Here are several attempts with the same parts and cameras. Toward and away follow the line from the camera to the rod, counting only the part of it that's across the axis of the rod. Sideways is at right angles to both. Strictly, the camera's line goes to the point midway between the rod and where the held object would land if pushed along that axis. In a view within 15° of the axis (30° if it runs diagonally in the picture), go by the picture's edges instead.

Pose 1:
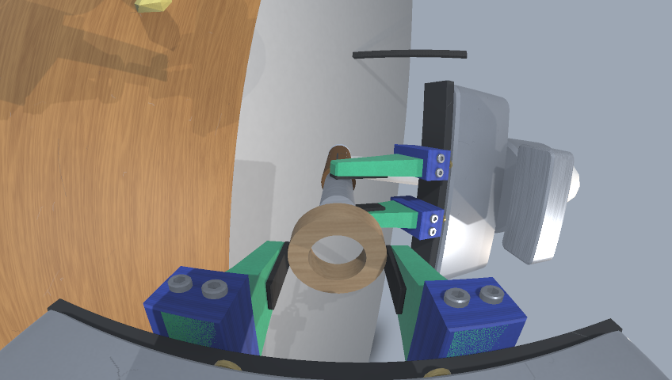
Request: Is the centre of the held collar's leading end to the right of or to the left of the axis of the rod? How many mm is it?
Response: 0.5 mm right
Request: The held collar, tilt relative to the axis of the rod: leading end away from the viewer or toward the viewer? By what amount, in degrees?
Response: 9.3 degrees toward
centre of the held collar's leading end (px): [337, 243]

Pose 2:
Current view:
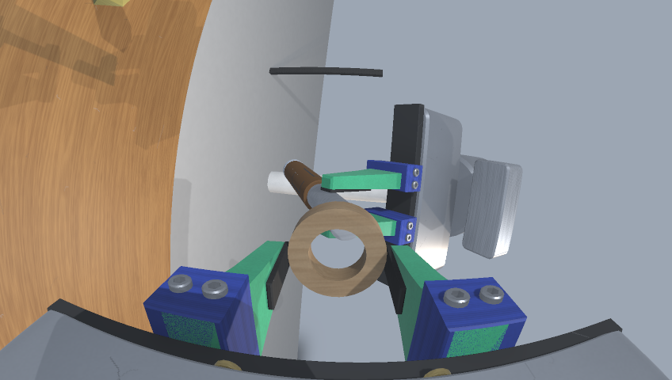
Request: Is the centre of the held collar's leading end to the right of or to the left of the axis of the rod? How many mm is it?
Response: 9.9 mm left
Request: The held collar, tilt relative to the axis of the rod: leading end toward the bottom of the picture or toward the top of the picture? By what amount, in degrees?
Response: 0.1 degrees up
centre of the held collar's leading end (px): [337, 245]

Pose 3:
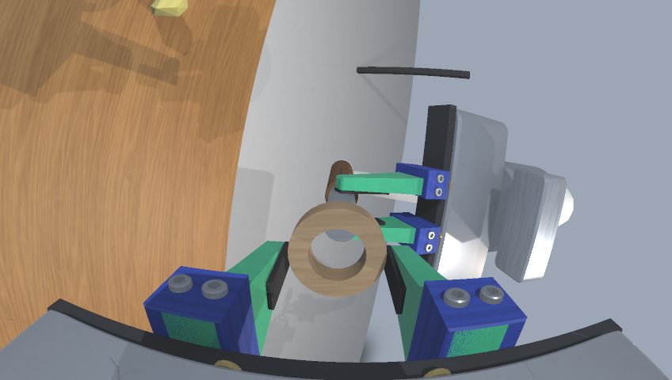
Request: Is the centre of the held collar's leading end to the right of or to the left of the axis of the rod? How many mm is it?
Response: 1.4 mm left
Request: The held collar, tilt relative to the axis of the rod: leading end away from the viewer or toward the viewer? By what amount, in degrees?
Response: 0.1 degrees away
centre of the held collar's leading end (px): [337, 245]

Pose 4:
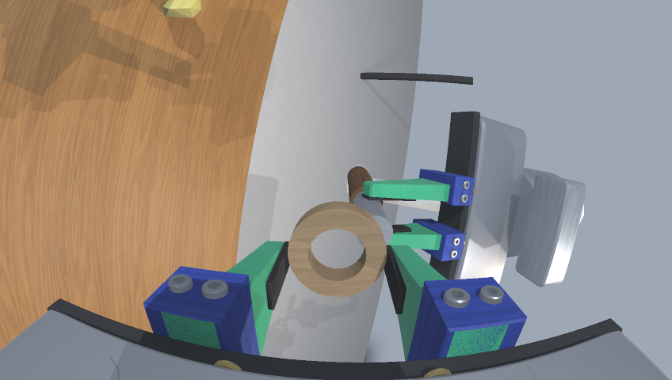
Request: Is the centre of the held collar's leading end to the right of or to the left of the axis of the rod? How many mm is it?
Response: 16.3 mm left
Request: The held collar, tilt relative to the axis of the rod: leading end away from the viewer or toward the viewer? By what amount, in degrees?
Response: 1.2 degrees toward
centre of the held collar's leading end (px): [337, 245]

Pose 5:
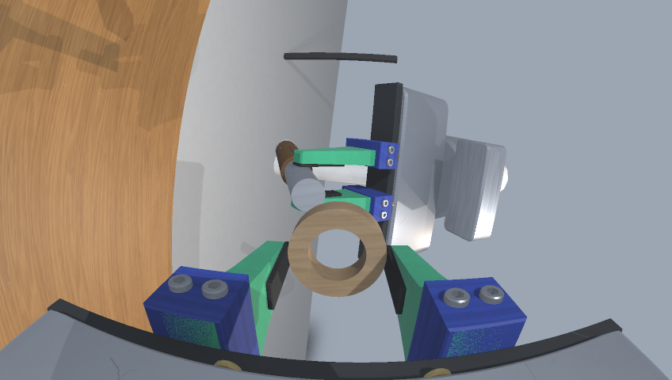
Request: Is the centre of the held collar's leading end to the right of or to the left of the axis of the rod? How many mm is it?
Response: 1.1 mm right
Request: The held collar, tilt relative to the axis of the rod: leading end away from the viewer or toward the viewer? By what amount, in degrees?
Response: 8.9 degrees away
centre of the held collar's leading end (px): [337, 245]

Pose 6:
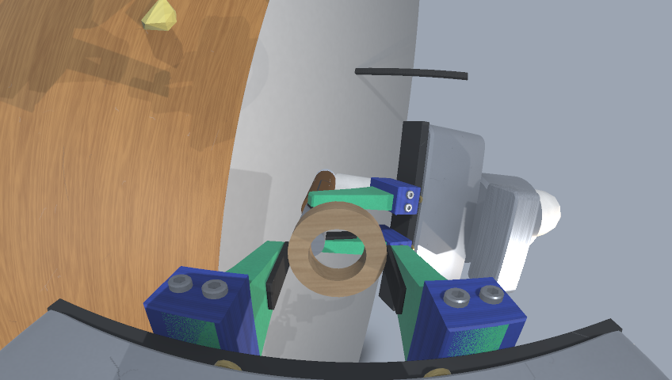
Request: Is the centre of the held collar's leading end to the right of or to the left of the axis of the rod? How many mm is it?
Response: 13.1 mm right
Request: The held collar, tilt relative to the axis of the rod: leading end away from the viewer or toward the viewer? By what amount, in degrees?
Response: 0.0 degrees
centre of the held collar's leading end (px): [337, 245]

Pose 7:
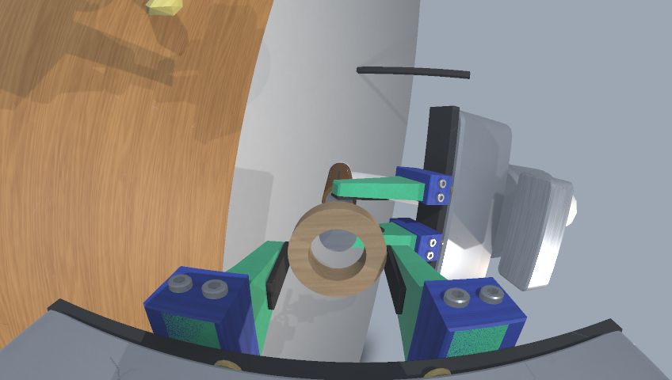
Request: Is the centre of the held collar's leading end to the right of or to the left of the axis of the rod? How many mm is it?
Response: 0.0 mm
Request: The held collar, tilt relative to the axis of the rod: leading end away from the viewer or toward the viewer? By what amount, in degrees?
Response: 0.0 degrees
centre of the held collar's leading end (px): [337, 245]

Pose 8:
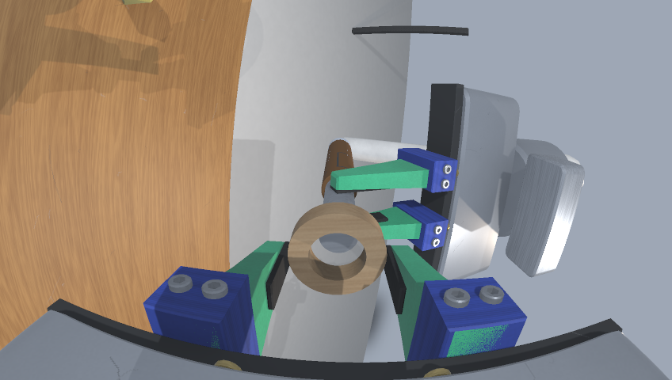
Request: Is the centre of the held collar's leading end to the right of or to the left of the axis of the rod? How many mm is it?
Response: 0.4 mm left
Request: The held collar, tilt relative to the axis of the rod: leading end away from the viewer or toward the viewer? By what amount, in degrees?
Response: 0.0 degrees
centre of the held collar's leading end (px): [337, 244]
